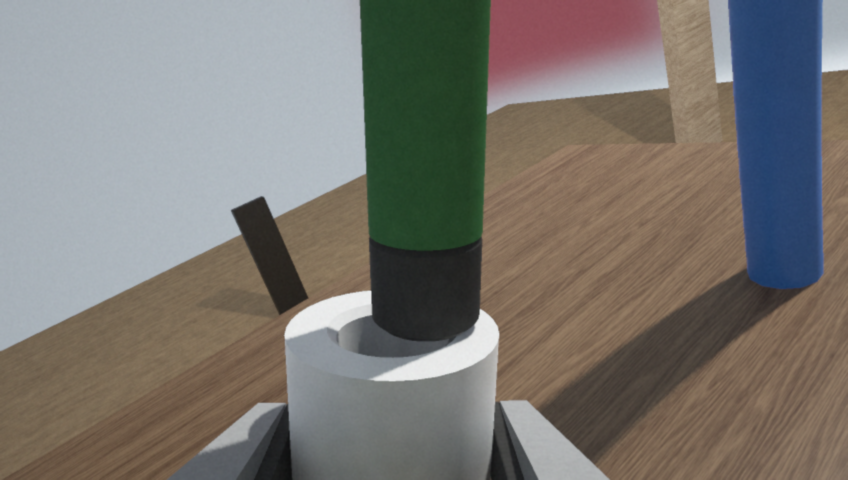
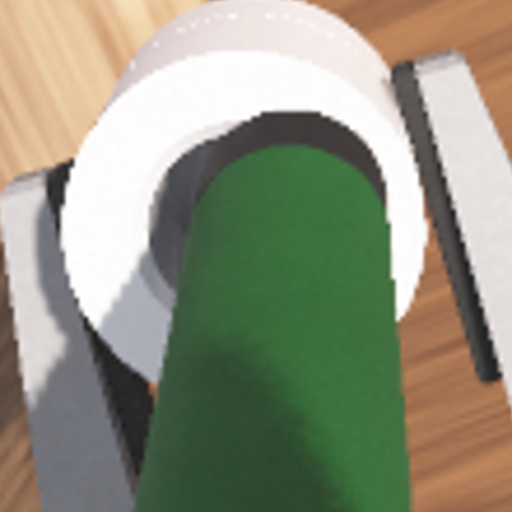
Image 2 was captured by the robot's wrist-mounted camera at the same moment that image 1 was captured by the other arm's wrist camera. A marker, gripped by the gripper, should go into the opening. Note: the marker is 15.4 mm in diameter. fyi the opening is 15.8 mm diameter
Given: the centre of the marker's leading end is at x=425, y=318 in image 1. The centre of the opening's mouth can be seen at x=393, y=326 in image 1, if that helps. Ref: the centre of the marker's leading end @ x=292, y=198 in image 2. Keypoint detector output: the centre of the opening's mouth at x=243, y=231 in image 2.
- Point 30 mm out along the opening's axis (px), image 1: x=394, y=106
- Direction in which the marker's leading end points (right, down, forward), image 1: [0.00, 0.94, 0.33]
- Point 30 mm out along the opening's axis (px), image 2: x=230, y=320
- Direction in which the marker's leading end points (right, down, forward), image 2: [0.01, -0.30, 0.96]
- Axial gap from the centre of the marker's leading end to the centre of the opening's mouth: 1 mm
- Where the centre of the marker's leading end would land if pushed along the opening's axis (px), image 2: x=292, y=196
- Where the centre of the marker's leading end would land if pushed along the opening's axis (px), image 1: x=425, y=322
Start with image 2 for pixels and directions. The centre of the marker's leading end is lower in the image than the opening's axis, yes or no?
No
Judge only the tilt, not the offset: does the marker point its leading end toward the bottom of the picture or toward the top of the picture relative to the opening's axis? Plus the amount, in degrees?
Up, 4°
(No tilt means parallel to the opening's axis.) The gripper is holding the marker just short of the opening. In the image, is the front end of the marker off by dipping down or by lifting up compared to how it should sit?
up
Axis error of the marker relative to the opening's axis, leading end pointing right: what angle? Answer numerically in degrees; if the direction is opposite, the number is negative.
0
